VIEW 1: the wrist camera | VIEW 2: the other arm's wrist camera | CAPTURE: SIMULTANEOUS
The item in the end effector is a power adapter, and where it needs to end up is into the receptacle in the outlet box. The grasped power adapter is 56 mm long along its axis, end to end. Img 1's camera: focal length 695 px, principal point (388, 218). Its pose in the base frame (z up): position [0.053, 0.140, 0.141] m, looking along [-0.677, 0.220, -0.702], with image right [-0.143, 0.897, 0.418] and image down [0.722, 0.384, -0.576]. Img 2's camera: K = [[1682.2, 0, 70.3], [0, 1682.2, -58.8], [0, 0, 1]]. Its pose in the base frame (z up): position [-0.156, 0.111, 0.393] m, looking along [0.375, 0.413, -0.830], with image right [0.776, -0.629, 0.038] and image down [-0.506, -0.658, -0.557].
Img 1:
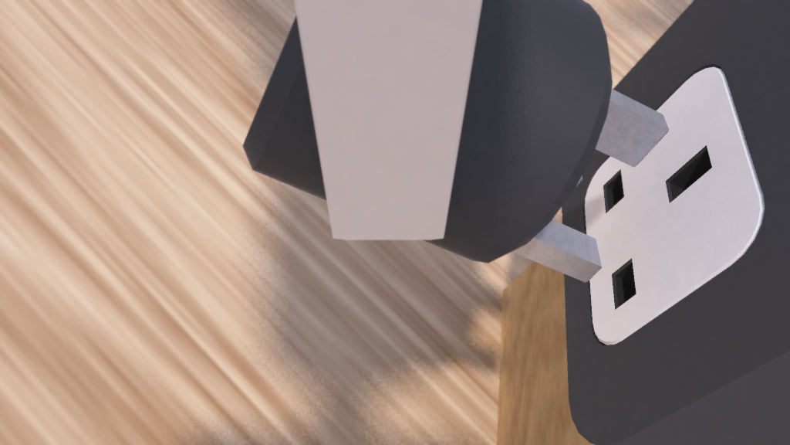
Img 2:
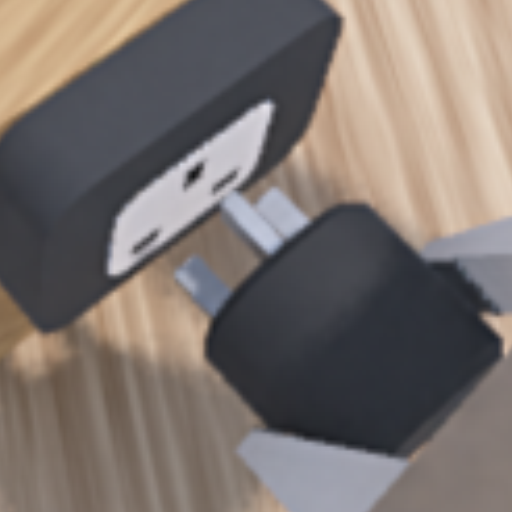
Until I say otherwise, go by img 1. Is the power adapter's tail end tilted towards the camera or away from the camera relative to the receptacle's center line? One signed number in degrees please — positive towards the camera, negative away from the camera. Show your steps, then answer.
If it were straight, the power adapter would be seen about 62° from end-on
It's seen about 61° from end-on
Its tail end leans 62 - 61 = 1° towards the camera, so its leading end points away from the camera
=> 1

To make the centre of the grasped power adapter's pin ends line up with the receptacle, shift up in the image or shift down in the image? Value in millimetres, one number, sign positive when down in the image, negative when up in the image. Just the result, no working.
1.3

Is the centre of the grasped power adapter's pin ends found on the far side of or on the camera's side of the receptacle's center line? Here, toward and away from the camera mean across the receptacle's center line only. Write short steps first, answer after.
Img 1: leading end at (619, 176), receptacle at (655, 202)
Img 2: leading end at (225, 216), receptacle at (190, 191)
Let g be the gap along the axis, d the offset away from img 1's camera, and s the offset downward in img 1
s ≈ -1.3 mm
In img 1 it looks 6.6 mm out along the axis: 0.86 g + 0.52 d = 6.6
In img 2 it looks 1.8 mm across the axis (right is positive): -0.97 d + 0.23 s = 1.8
Solving: g = 9.0 mm, d = -2.2 mm
=> camera's side

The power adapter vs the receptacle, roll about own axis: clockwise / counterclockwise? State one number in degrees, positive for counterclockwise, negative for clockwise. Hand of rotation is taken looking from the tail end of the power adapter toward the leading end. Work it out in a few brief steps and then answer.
Across its leading end, its midline runs from (576, 223) to (668, 123)
Matched to the receptacle, that would run from (576, 218) to (670, 128)
So it's rolled about 7° counterclockwise
=> 7

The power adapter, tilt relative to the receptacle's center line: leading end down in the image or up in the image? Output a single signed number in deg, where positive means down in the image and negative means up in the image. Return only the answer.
-1
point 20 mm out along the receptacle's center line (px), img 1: (553, 154)
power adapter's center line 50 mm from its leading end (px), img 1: (333, 42)
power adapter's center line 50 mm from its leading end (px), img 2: (405, 405)
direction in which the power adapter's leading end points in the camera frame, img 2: [-0.64, -0.65, 0.41]
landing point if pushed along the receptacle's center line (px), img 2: (195, 183)
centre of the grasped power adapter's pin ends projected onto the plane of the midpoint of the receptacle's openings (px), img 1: (665, 198)
